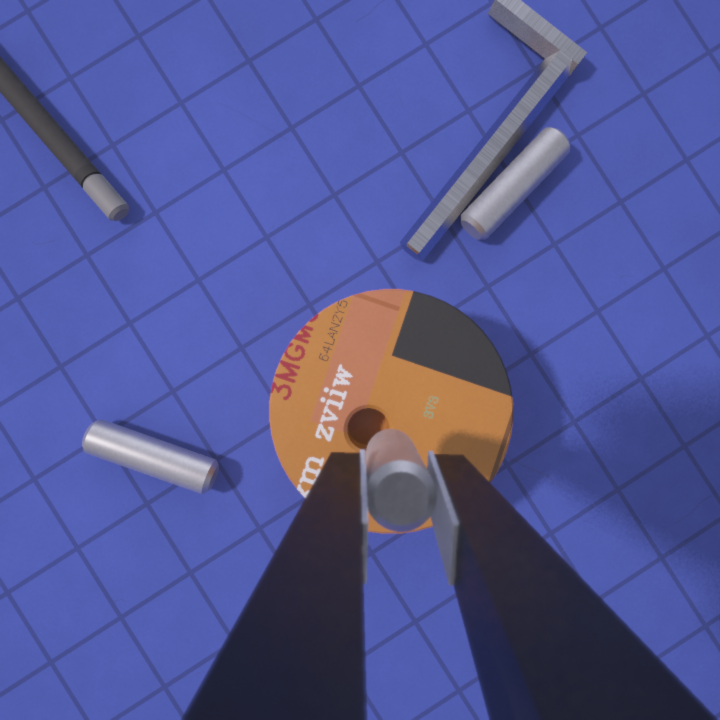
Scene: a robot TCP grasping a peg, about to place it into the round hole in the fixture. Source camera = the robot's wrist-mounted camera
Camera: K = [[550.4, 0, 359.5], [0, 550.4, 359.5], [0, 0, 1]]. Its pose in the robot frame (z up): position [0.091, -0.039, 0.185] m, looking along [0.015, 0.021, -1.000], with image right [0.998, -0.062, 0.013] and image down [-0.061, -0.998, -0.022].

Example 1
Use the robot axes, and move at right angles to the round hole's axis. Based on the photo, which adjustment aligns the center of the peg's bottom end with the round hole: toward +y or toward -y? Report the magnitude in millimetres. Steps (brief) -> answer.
Move to the right ≈ -4.4 mm, along [1.00, -0.06, 0.00]
Move toward the bottom of the picture ≈ -2.9 mm, along [-0.06, -1.00, 0.00]
y: -4.4 × -0.06 + -2.9 × -1.0 = 3.2 mm
So: 3.2 mm +y
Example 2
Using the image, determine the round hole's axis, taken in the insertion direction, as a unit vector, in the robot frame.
[0.00, 0.00, -1.00]
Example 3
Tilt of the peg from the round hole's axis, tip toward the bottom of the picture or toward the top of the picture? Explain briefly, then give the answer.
Tip at (390, 452)
30 mm back along its center line: (397, 482)
If it were straight, that would be at (402, 477)
The difference has a component of 4.7 px toward the bottom of the picture
At about 5.79 px/mm, that's 4.7 / 5.79 = 0.8 mm
Its rear end leans asin(0.8 / 30) = 2° that way, so its tip points toward the top of the picture
So: up
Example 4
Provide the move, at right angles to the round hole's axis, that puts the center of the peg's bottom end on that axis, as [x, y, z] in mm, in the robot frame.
[-4.2, 3.1, 0.0]
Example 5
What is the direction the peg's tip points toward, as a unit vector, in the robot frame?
[0.03, 0.03, -1.00]
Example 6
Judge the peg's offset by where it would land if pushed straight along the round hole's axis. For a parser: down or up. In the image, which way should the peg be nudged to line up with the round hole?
up
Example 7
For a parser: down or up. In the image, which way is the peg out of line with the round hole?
down
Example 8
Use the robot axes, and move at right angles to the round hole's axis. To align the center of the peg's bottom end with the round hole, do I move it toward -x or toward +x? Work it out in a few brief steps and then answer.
Move to the right ≈ -4.4 mm, along [1.00, -0.06, 0.00]
Move toward the bottom of the picture ≈ -2.9 mm, along [-0.06, -1.00, 0.00]
x: -4.4 × 1.0 + -2.9 × -0.06 = -4.2 mm
So: -x
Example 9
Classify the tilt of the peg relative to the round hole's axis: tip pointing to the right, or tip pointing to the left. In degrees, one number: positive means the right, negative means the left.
+2
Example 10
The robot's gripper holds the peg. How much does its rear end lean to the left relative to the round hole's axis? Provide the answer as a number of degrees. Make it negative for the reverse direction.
+2
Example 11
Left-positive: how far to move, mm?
4.4 mm
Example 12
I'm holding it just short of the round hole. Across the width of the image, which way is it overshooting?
To the right.
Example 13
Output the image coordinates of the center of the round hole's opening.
(368, 429)
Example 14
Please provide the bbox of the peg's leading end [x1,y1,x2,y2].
[372, 434, 408, 470]
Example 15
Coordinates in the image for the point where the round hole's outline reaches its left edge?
(347, 429)
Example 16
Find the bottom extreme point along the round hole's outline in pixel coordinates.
(368, 451)
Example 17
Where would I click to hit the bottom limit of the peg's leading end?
(390, 470)
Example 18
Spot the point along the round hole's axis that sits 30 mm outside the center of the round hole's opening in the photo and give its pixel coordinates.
(372, 444)
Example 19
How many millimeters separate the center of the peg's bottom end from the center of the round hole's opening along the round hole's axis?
Can't tell exactly from nearly end-on: about 11 to 27 mm. A look from the side would help.
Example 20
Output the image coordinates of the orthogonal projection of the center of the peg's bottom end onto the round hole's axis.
(371, 439)
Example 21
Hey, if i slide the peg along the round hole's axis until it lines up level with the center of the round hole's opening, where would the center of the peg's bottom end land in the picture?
(384, 440)
